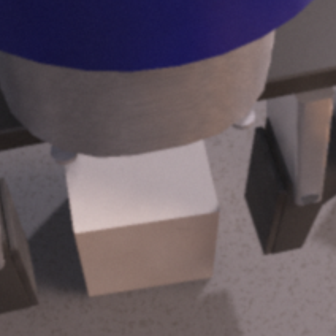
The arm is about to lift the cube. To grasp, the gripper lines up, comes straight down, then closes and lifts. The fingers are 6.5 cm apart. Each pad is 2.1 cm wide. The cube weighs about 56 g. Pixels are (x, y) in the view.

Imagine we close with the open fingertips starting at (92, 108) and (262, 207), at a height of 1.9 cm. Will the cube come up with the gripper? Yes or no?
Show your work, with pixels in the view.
Way in: clear.
The fingers overlap it by 2.1 cm from their tips.
They meet a corner or a slope.
That's too steep for friction to hold.
Answer: No
